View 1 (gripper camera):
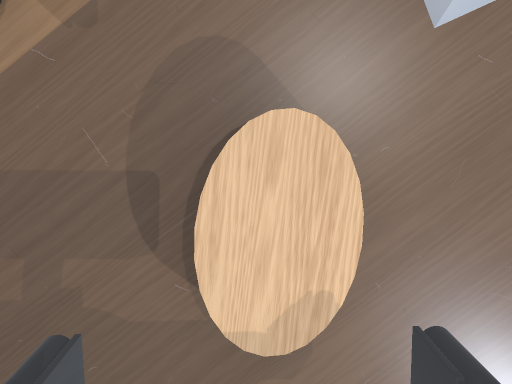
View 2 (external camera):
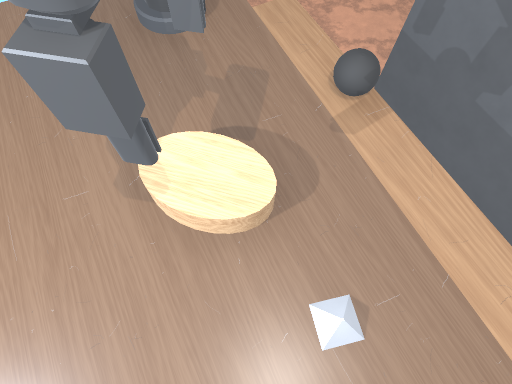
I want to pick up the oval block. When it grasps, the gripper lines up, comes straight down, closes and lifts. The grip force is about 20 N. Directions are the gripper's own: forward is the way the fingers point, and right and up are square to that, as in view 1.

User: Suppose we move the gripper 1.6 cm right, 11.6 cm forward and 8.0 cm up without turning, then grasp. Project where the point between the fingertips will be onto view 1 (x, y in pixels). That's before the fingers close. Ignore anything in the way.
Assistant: (274, 113)

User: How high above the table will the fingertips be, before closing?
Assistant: 1.0 cm

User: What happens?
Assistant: A finger catches its edge, and pushes it aside.
